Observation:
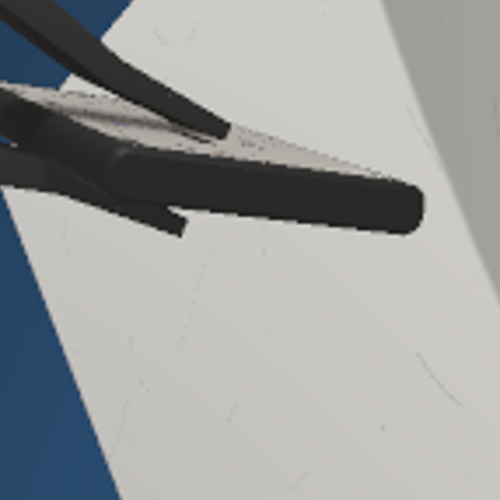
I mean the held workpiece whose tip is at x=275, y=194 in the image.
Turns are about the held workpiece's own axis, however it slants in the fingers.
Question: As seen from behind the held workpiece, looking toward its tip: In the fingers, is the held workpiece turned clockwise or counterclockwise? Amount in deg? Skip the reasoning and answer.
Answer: 16° clockwise

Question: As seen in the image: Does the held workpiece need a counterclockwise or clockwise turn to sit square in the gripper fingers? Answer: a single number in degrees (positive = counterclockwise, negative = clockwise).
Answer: -16

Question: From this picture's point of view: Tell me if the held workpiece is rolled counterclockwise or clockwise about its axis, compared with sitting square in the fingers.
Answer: Counterclockwise

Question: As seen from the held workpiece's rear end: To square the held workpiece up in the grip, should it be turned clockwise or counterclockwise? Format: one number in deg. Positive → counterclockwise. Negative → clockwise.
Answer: +16
